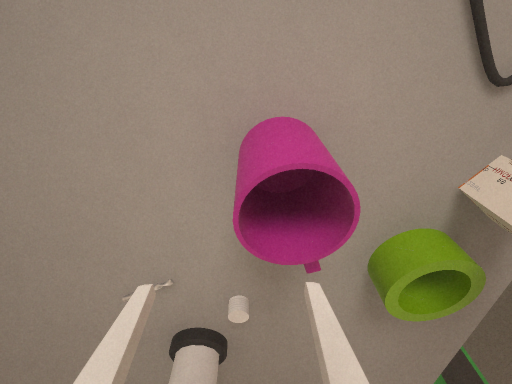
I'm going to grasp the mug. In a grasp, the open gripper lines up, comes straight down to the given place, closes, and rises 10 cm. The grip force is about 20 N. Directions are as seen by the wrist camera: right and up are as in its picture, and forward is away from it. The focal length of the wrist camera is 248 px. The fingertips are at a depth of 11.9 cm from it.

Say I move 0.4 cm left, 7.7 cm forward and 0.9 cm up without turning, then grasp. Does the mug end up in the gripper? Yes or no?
No

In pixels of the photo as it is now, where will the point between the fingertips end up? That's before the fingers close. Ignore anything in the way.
(235, 238)
